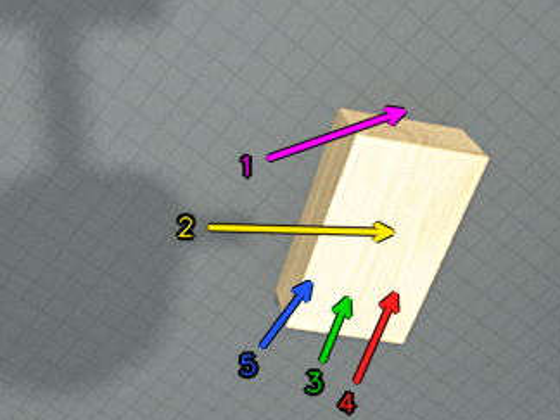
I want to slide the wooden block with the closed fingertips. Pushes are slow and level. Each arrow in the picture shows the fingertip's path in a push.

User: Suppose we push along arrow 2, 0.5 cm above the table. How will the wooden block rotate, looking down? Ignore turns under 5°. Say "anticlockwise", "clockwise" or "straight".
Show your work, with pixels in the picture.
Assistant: The push goes from (210, 227) to (390, 232).
In the picture, it goes mostly right.
The center of mass is at (372, 230). Projected to the push's height, it's at (367, 221).
The push's line passes below the center of mass.
Pushing right, below the center of mass, turns it counterclockwise.
Answer: anticlockwise
